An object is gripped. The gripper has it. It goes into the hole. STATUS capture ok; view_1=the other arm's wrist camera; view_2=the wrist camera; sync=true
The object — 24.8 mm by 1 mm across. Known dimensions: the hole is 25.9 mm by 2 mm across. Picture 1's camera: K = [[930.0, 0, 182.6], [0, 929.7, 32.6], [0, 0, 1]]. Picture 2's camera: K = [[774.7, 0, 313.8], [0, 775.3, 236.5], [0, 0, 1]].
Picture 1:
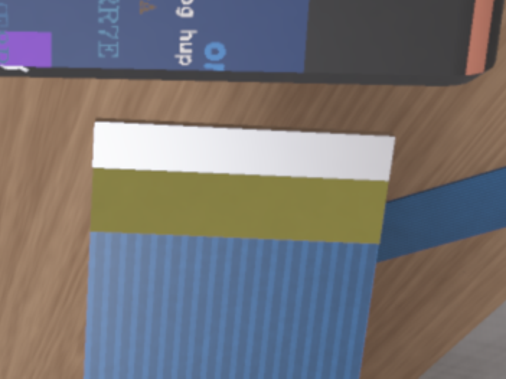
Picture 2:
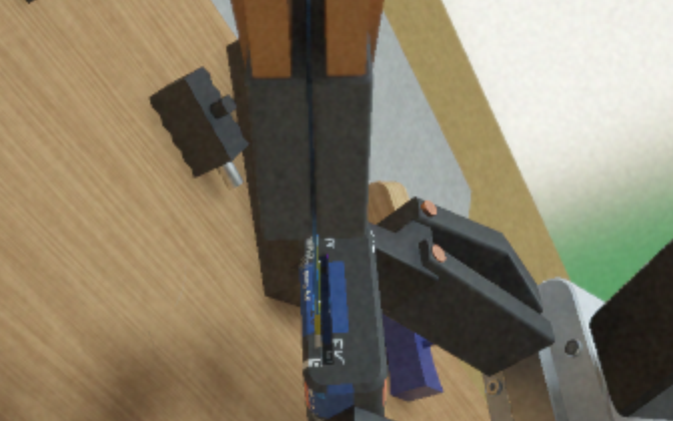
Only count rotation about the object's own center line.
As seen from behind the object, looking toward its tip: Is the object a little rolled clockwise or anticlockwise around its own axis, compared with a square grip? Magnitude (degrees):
0°
